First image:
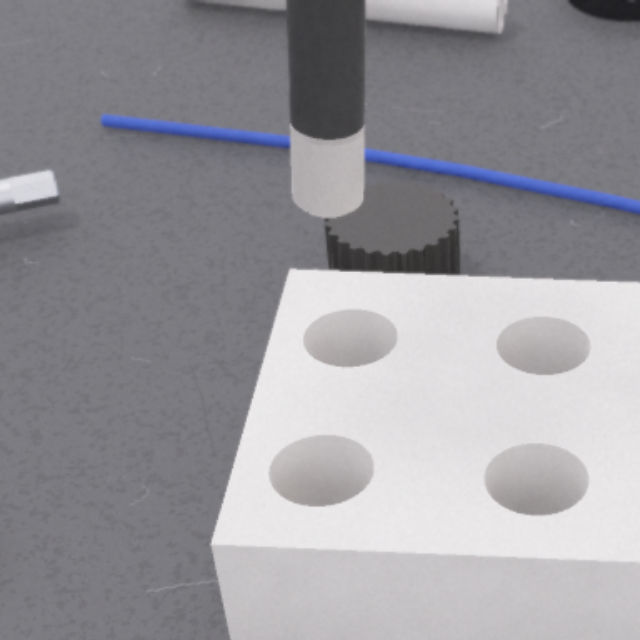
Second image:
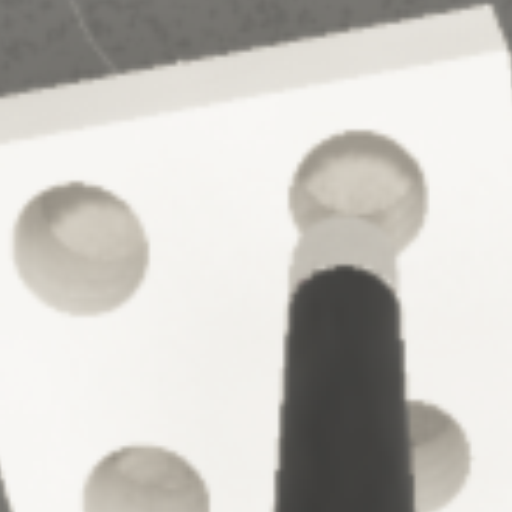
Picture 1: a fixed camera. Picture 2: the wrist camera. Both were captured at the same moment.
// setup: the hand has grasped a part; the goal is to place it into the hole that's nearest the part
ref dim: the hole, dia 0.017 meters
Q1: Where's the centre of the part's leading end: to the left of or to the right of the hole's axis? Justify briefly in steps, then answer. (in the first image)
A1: Leading end at (328, 201), hole at (350, 337)
Gap along the axis ≈ 29.3 mm
Pushed straight in, it lands at (341, 342)
Its miss has a component of 9.3 px left
Scale that way ≈ 5.61 px/mm
Offset = 9.3 / 5.61 = 1.7 mm
=> left
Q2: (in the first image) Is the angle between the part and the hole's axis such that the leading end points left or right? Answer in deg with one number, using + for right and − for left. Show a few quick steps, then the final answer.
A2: Leading end at (328, 201)
30 mm back along its center line: (326, 29)
If it were straight, that would be at (311, 27)
The difference has a component of 14.6 px right
At about 6.76 px/mm, that's 14.6 / 6.76 = 2.2 mm
Its back end leans asin(2.2 / 30) = 4° that way, so its leading end points left
=> -4
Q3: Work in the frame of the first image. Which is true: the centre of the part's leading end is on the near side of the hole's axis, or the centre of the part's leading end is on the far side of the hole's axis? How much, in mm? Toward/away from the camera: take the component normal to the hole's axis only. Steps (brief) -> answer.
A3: The first image: leading end at (328, 201), hole at (350, 337)
The second image: leading end at (344, 264), hole at (358, 200)
Let g be the gap along the axis, d the offset away from the first image's camera, and s the offset to the right in the first image
s ≈ -1.7 mm
In the first image it looks 22.5 mm out along the axis: 0.79 g + 0.61 d = 22.5
In the second image it looks -1.7 mm across the axis (right is positive): 0.94 d + 0.34 s = -1.7
Solving: g = 29.4 mm, d = -1.2 mm
=> 1.2 mm to the near side
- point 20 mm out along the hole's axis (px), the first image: (342, 243)
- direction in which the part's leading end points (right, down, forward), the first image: [-0.10, 0.71, 0.70]
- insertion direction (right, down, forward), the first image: [-0.02, 0.72, 0.69]
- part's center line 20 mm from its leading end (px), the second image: (344, 342)
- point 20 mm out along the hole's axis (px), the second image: (359, 249)
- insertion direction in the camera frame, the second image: [0.00, -0.47, 0.88]
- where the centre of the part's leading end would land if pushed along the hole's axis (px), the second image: (344, 191)
